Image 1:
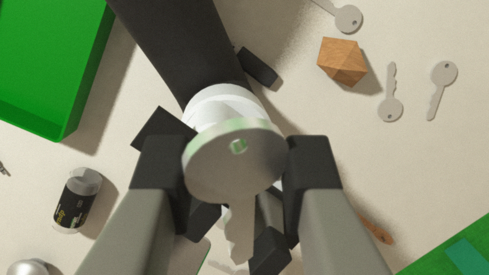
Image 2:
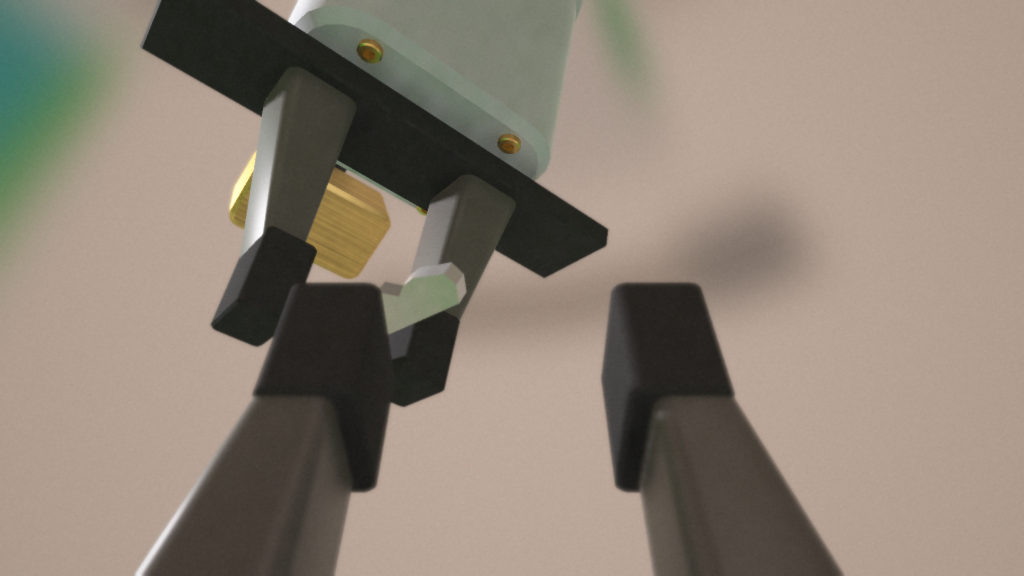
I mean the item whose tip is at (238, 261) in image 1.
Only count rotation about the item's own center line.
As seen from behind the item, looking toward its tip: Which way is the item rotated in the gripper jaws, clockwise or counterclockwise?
counterclockwise
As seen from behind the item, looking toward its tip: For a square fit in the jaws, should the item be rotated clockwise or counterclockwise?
clockwise
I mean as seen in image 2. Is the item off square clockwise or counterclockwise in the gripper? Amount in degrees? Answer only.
clockwise, 17°
